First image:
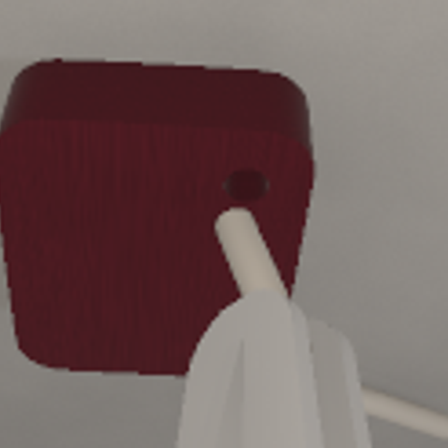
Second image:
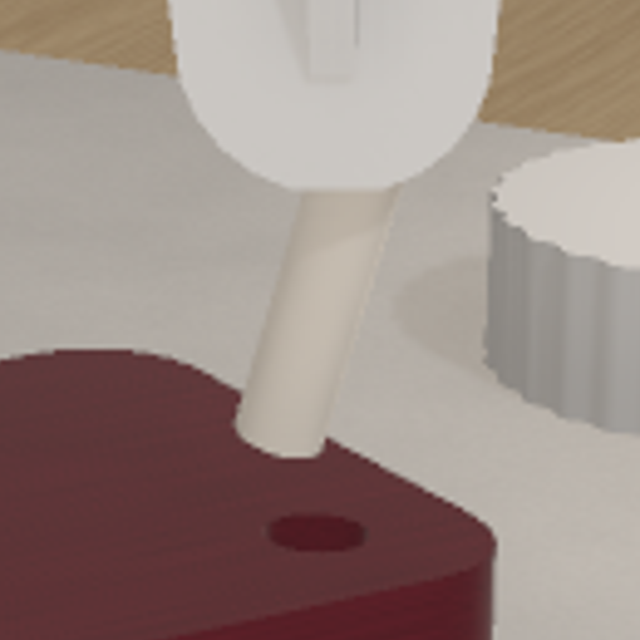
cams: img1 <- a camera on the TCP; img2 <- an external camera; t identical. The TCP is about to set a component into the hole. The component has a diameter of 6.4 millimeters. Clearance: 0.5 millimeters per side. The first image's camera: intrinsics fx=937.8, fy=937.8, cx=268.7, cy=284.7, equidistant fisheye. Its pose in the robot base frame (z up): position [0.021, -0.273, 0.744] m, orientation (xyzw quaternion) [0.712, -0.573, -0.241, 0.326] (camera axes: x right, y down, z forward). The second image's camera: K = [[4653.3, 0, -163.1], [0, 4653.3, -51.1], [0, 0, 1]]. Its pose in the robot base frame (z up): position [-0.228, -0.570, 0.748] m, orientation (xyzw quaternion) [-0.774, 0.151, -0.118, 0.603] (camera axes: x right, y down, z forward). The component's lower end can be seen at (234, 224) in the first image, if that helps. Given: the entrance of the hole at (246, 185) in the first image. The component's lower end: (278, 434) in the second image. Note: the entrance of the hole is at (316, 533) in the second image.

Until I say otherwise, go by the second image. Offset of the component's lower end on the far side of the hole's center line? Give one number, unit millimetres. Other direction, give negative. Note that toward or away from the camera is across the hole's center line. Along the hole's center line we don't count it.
0.3

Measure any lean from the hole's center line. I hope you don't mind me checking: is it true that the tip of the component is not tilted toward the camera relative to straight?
Yes

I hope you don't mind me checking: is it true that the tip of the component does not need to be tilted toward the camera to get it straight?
No

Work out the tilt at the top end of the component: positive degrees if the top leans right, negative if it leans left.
+13.6°

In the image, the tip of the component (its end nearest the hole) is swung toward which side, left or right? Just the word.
left
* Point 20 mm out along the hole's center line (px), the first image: (248, 273)
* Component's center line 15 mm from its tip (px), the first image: (259, 283)
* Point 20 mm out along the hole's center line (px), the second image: (324, 263)
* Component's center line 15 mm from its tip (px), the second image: (334, 249)
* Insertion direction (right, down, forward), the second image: [0.00, 0.97, 0.24]
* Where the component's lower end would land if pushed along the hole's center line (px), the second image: (276, 530)
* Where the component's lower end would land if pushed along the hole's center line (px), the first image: (234, 194)

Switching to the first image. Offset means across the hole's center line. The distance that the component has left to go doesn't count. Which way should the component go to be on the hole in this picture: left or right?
right

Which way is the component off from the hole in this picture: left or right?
left

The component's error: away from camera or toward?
Away from the camera.

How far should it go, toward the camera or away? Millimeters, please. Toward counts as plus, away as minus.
+2.0 mm
